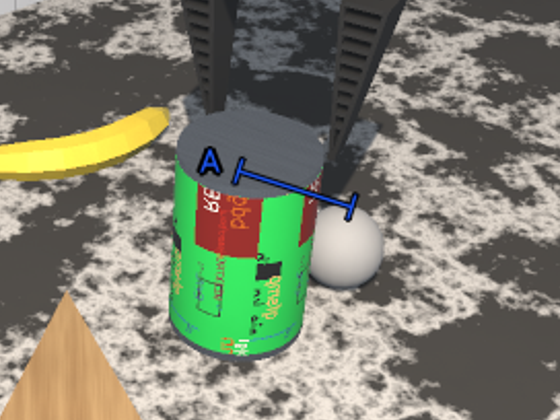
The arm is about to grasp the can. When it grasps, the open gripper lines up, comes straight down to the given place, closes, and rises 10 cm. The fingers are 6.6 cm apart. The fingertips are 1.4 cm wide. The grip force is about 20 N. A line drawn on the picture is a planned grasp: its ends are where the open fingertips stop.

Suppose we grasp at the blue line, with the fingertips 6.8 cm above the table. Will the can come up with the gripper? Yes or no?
No
